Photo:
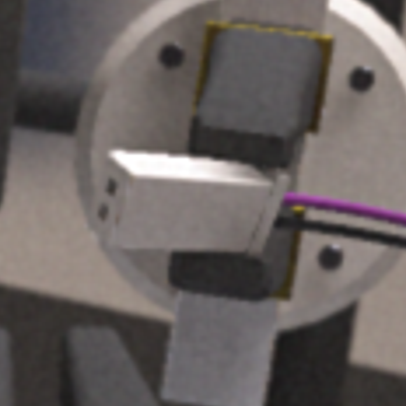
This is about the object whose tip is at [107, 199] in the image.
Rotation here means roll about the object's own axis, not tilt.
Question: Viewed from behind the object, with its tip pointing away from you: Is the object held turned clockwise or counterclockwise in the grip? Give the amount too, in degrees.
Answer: 18 deg counterclockwise
